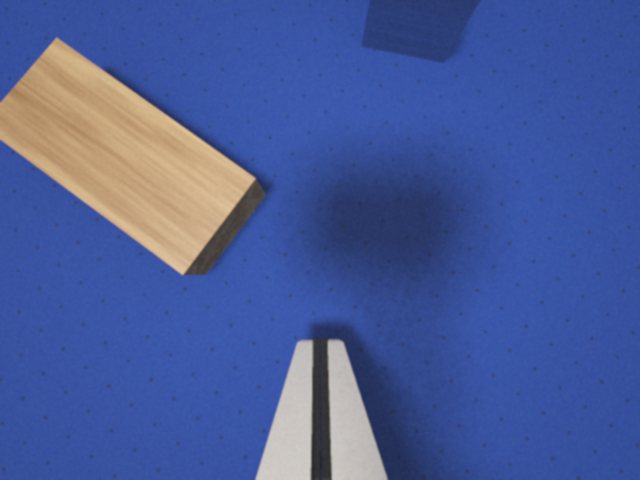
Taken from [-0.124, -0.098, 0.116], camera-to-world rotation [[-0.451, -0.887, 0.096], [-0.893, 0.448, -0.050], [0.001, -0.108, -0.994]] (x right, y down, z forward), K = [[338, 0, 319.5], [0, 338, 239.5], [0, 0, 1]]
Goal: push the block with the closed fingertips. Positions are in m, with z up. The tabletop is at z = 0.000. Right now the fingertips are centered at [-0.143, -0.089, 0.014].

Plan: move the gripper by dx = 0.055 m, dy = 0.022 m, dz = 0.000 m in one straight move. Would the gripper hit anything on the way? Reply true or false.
true

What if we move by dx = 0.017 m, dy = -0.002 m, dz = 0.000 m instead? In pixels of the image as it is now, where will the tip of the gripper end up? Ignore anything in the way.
[299, 292]

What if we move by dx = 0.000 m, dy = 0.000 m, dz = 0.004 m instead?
[320, 351]
